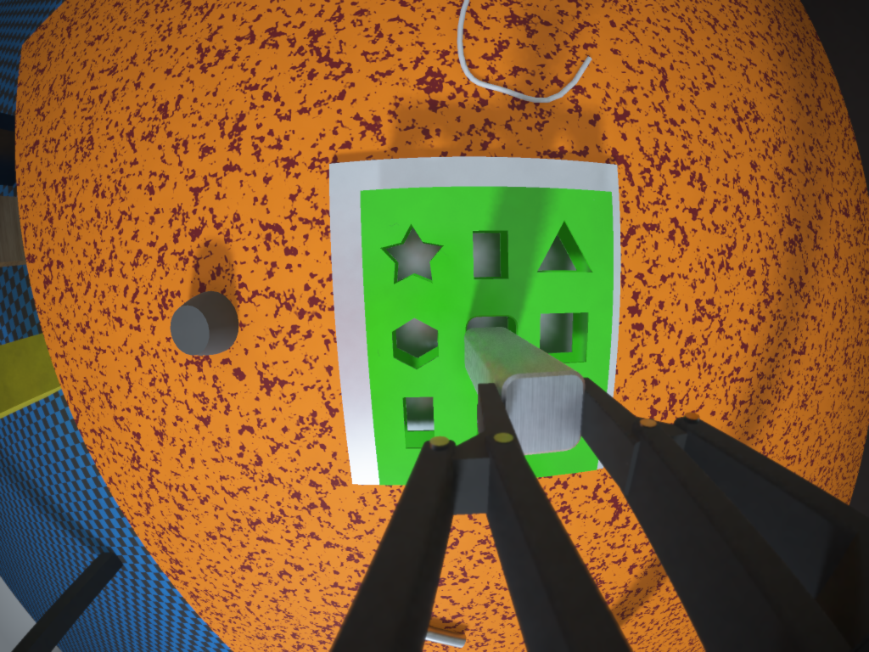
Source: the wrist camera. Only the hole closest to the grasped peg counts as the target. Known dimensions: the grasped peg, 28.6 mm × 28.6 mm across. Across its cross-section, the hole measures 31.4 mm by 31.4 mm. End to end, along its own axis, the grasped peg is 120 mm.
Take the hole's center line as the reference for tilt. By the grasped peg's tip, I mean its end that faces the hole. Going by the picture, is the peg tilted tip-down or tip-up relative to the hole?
tip-down

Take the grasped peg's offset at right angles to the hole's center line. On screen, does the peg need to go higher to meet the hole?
Yes

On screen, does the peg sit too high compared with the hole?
No

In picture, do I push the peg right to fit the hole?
Yes
